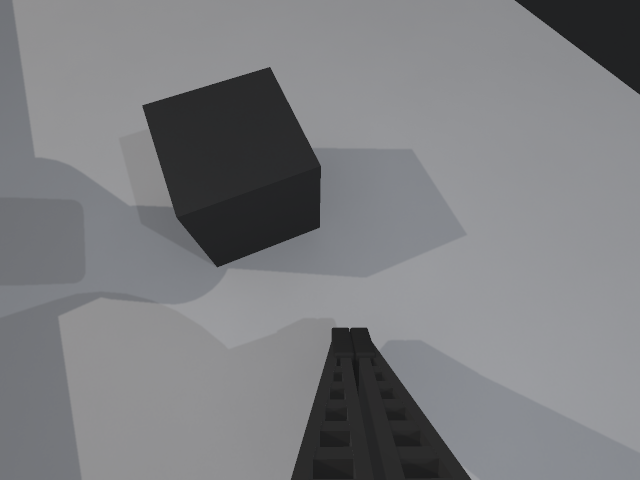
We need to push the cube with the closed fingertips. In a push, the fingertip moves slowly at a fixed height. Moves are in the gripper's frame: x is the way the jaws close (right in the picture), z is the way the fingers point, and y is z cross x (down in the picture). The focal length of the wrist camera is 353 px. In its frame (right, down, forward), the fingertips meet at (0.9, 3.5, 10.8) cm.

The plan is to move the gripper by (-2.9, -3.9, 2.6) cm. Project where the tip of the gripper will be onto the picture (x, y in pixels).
(262, 216)

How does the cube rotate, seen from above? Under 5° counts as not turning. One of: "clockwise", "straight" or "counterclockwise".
straight
